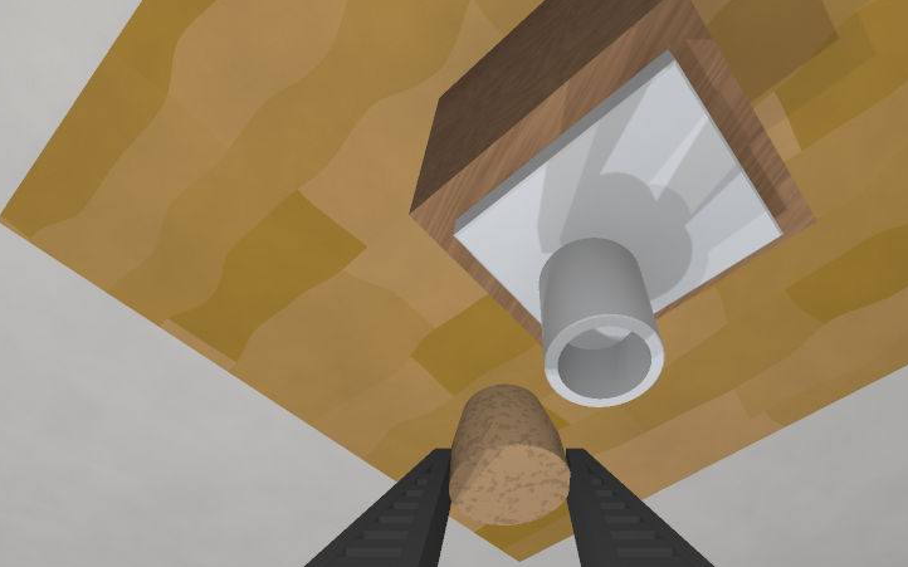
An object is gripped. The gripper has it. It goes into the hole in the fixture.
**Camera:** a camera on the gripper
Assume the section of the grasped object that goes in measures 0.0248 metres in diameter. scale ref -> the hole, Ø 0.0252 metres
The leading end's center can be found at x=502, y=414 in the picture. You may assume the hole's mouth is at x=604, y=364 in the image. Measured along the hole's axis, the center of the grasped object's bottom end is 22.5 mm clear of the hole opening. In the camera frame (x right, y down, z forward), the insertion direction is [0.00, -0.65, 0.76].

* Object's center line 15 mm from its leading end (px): x=507, y=460
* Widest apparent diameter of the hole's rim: 94 px
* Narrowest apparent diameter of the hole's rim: 71 px
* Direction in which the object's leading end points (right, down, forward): [-0.09, -0.64, 0.76]
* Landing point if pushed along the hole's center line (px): x=502, y=355
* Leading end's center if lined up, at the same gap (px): x=615, y=423
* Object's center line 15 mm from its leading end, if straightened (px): x=501, y=461
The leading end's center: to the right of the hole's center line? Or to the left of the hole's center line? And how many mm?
26.8 mm left
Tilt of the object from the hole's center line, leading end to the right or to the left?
Left
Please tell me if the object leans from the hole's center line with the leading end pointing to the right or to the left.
Left
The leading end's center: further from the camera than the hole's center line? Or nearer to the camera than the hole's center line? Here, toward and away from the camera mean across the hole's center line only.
Nearer
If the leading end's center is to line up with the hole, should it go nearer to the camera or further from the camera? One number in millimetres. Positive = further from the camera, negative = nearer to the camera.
6.1
